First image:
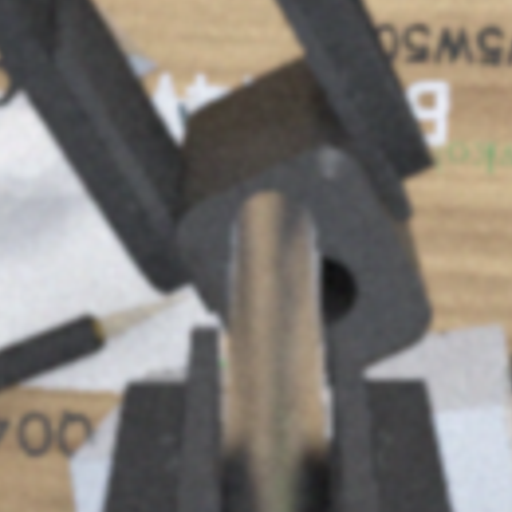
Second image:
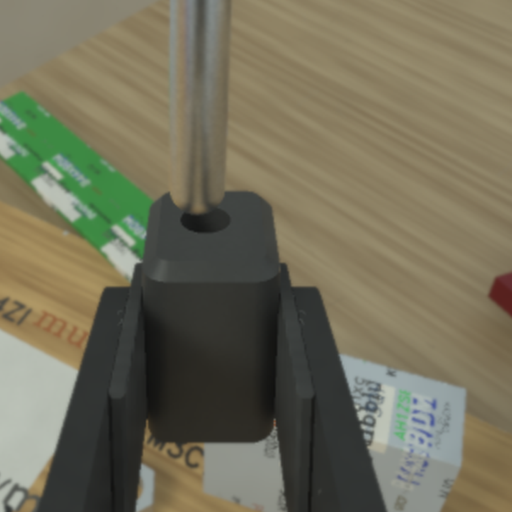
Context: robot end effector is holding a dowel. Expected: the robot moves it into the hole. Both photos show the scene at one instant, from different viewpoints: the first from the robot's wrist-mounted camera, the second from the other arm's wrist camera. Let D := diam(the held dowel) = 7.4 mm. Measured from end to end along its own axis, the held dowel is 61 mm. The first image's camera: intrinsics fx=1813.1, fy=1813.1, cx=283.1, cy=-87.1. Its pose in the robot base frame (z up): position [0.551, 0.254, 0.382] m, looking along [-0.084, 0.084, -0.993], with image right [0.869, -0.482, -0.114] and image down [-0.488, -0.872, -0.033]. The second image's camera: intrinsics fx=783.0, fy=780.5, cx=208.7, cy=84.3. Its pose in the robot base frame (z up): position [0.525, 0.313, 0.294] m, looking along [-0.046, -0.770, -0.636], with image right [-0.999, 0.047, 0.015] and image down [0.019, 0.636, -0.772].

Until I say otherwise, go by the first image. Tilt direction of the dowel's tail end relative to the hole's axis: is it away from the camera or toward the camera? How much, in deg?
0°

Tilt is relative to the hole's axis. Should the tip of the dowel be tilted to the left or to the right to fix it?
The tip should be tilted to the left.

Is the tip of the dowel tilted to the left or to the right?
The tip is tilted to the right.

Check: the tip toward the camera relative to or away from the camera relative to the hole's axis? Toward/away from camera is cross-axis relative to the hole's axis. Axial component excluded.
toward

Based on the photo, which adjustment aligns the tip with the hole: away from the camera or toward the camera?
away
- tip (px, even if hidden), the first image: [273, 217]
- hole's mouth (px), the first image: [319, 291]
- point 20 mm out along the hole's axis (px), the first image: [332, 390]
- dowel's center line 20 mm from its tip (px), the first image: [274, 313]
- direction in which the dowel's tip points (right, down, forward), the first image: [-0.01, -0.23, 0.97]
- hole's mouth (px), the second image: [205, 219]
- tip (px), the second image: [196, 210]
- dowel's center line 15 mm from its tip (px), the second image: [198, 107]
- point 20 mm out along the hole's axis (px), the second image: [205, 98]
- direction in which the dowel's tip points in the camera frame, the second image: [-0.02, 0.92, 0.39]
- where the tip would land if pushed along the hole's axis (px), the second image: [197, 269]
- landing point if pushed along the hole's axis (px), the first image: [270, 179]

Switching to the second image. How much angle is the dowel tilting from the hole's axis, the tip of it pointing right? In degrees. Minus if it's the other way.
-1
